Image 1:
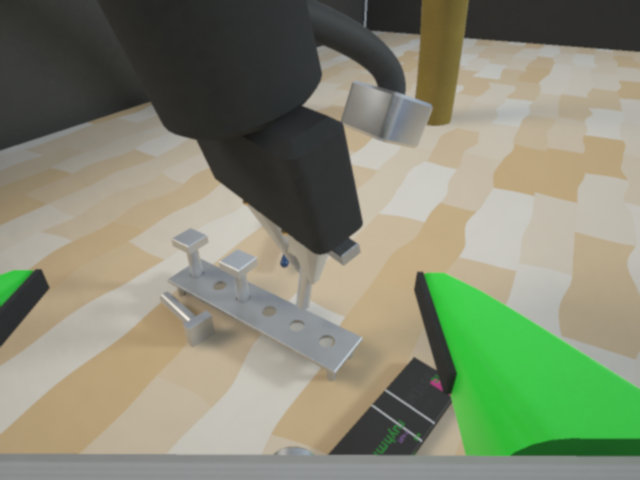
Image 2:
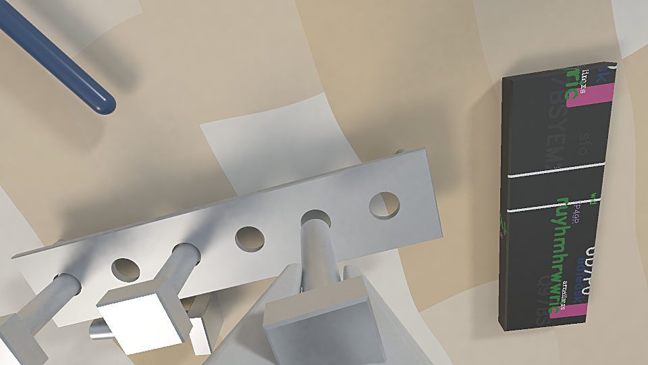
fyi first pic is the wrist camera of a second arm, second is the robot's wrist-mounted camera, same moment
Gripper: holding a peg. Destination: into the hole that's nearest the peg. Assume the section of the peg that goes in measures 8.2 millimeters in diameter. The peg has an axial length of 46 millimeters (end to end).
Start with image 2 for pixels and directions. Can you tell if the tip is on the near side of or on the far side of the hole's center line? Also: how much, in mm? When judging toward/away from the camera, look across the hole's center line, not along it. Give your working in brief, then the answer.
Image 2: tip at [315, 231], hole at [315, 223]
Image 1: tip at [302, 305], hole at [296, 325]
Let g be the gap along the axis, d the offset away from image 2's camera, and s the offset to the right in image 2
s ≈ 0.0 mm
In image 2 it looks 2.2 mm out along the axis: 0.46 g + 0.89 d = 2.2
In image 1 it looks 11.2 mm out along the axis: 0.7 g - 0.37 d - 0.61 s = 11.2
Solving: g = 13.6 mm, d = -4.6 mm
Answer: 4.6 mm to the near side

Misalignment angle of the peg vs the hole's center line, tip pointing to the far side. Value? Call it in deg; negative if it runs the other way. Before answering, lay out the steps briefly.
Tip at [315, 231]
30 mm back along its center line: [322, 294]
If it were straight, that would be at [309, 304]
The difference has a component of 10.3 px to the near side
At about 4.15 px/mm, that's 10.3 / 4.15 = 2.5 mm
Its tail end leans asin(2.5 / 30) = 5° that way, so its tip points to the far side
Answer: 5
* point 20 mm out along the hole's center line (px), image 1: [295, 300]
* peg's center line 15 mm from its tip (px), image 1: [304, 286]
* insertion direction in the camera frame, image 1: [0.00, 0.83, 0.56]
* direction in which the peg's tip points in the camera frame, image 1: [-0.11, 0.81, 0.57]
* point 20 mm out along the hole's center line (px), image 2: [313, 258]
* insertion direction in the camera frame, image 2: [0.01, -0.36, 0.93]
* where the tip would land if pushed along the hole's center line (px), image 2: [316, 209]
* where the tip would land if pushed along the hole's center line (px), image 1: [303, 322]

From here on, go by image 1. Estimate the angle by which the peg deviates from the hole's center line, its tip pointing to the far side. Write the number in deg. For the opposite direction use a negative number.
2

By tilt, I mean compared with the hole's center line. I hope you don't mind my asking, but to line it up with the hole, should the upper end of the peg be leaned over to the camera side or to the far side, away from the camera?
Far side
